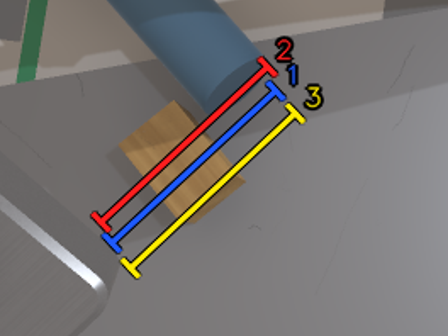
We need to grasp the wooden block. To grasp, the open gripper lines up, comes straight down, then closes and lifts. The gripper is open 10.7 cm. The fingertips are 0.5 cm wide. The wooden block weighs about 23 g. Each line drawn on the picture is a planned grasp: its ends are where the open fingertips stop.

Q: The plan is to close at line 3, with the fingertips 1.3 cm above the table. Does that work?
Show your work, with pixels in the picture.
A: Open fingertips: (130, 268) and (295, 113)
Way in: clear.
The fingers overlap it by 1.3 cm from their tips.
Width at the pads: 3.2 cm
Once gripped, the pads press on it head-on.
Weight: about 23 g
Center of mass: (184, 163), 1.9 cm horizontally from the middle of where it's gripped
The pads can hold that.
Answer: Yes.
